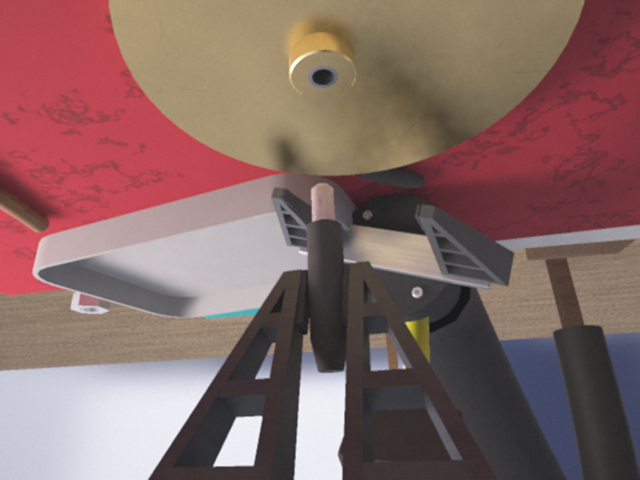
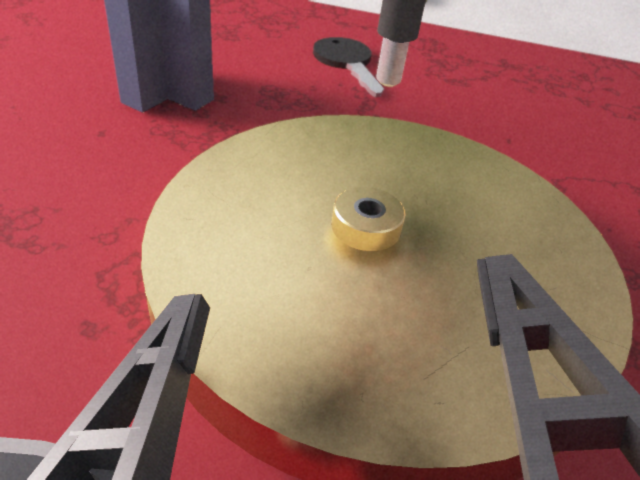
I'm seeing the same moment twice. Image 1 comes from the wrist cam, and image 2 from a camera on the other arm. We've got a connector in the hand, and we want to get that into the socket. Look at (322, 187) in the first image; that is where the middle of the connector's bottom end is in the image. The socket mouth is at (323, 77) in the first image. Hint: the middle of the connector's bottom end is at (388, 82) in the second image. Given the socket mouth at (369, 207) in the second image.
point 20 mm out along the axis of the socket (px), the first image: (325, 135)
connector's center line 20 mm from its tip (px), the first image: (325, 261)
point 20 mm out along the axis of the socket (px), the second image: (383, 143)
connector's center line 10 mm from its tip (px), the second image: (396, 37)
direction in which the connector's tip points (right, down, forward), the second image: [-0.10, 0.73, 0.68]
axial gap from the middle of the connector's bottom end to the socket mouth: 35.4 mm
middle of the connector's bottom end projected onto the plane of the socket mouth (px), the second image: (364, 206)
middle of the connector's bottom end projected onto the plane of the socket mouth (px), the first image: (317, 77)
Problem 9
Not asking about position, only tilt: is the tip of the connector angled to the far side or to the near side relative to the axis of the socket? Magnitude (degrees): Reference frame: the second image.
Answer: 0 degrees
